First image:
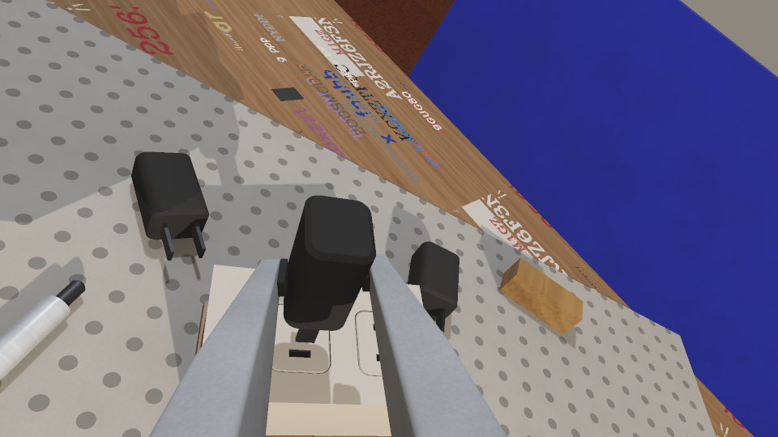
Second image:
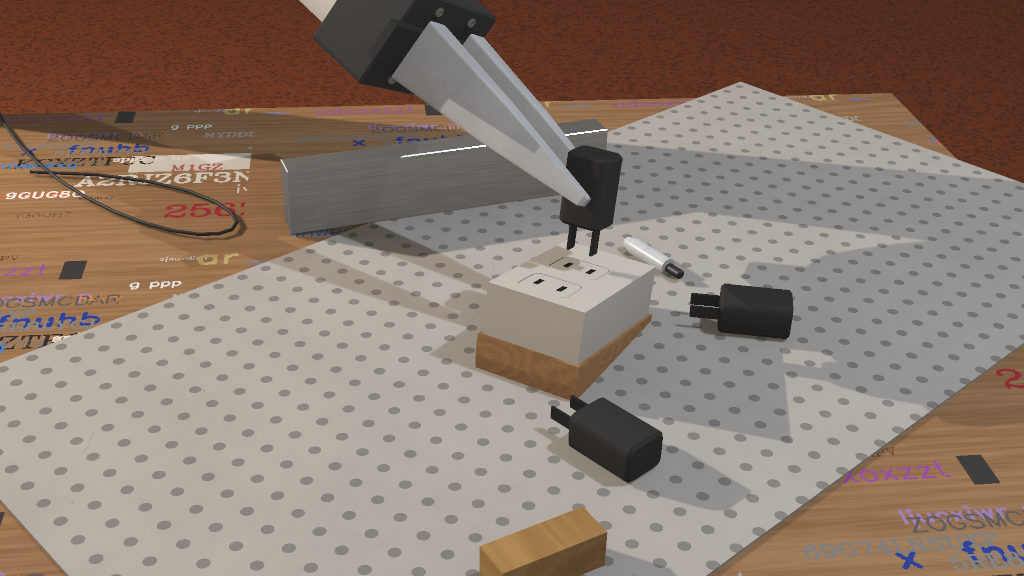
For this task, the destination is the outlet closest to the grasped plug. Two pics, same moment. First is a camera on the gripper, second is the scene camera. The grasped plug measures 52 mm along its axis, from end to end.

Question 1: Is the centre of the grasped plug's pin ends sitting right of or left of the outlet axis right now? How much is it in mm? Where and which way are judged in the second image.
Left, 0.1 mm
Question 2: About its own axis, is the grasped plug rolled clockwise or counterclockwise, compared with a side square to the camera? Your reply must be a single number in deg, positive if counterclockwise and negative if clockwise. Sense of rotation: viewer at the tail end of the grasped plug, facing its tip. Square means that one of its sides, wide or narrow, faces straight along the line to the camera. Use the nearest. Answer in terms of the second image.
-24
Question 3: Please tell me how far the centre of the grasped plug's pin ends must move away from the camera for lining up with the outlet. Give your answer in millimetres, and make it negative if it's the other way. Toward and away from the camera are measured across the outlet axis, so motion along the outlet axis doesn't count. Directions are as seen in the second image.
-0.2
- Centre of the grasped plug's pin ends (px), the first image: (304, 324)
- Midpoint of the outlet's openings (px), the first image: (300, 337)
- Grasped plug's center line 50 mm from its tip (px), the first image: (339, 228)
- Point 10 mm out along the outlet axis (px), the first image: (305, 322)
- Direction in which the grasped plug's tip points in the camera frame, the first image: [-0.30, 0.67, 0.68]
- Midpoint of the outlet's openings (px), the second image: (579, 268)
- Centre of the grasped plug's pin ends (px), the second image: (581, 251)
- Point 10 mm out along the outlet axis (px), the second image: (582, 249)
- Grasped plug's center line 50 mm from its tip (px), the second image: (595, 155)
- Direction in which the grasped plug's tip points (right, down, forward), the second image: [-0.11, 0.92, 0.36]
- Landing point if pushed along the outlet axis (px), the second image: (579, 268)
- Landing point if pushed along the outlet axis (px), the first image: (299, 337)
